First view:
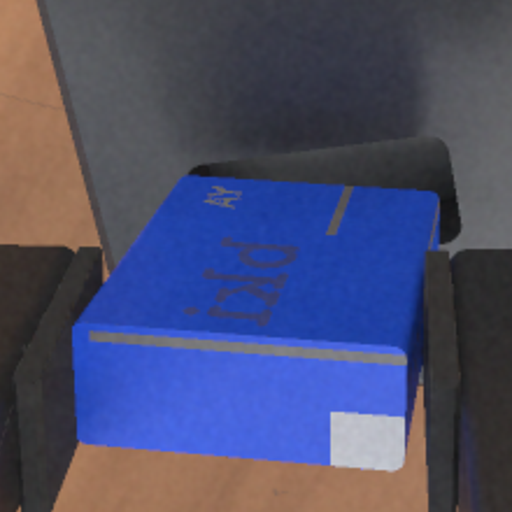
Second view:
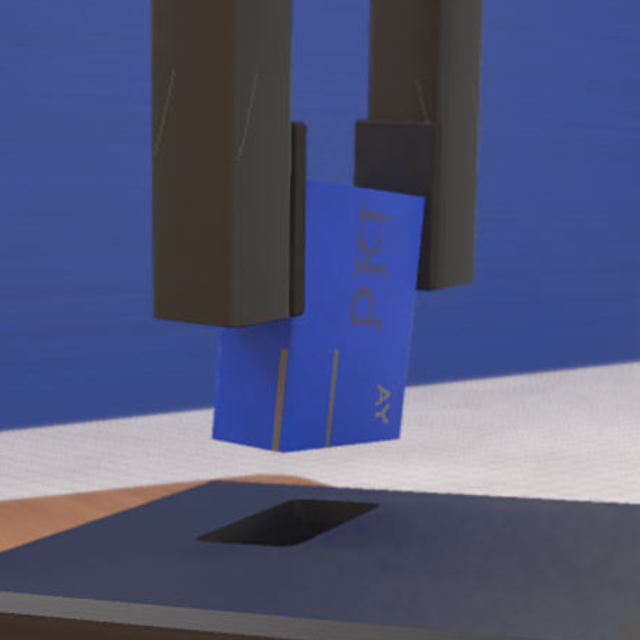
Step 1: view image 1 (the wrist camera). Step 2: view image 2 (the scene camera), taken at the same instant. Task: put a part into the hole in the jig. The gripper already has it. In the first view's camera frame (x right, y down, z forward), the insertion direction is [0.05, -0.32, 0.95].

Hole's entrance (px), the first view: [323, 204]
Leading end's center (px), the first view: [307, 232]
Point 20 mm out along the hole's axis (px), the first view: [303, 296]
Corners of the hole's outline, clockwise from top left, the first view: [181, 167], [446, 132], [464, 241], [206, 272]
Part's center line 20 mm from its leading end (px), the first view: [269, 320]
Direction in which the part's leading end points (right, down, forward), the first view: [0.11, -0.23, 0.97]
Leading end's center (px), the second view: [309, 439]
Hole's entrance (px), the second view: [293, 521]
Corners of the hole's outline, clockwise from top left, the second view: [188, 540], [293, 498], [385, 503], [292, 547]
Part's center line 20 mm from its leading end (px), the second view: [324, 289]
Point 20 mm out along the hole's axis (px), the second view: [290, 372]
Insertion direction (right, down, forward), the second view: [0.01, 0.99, 0.11]
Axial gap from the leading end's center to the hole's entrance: 11.2 mm
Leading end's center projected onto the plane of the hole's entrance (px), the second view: [311, 521]
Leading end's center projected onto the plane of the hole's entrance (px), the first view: [318, 185]
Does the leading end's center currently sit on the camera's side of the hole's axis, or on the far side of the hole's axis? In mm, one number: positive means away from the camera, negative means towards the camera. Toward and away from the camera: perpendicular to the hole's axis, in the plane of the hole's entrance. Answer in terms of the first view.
-2.3
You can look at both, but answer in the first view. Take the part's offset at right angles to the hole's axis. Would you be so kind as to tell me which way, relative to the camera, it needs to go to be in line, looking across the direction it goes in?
Away from the camera
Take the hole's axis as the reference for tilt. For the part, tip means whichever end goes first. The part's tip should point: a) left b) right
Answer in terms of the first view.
a
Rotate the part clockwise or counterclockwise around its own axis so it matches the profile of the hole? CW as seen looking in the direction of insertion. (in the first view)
Counterclockwise
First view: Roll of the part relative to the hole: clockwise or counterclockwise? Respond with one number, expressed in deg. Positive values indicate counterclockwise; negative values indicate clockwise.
-10
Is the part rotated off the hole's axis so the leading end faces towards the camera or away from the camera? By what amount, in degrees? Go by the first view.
4 degrees away
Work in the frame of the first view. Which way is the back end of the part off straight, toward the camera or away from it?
Toward the camera, by 4°.
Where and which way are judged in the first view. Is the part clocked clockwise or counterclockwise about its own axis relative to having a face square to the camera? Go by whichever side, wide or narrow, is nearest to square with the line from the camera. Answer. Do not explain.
Counterclockwise
